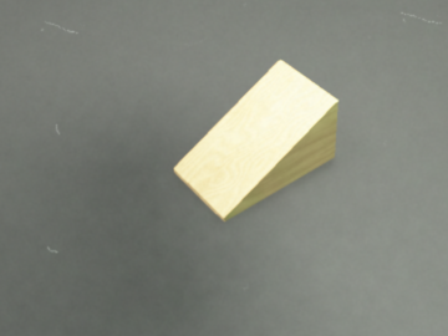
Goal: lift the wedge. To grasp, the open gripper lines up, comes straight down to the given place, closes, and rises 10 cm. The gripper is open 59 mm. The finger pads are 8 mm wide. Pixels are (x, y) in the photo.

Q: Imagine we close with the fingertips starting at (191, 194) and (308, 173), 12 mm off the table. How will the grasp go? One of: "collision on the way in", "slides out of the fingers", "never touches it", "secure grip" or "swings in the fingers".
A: slides out of the fingers
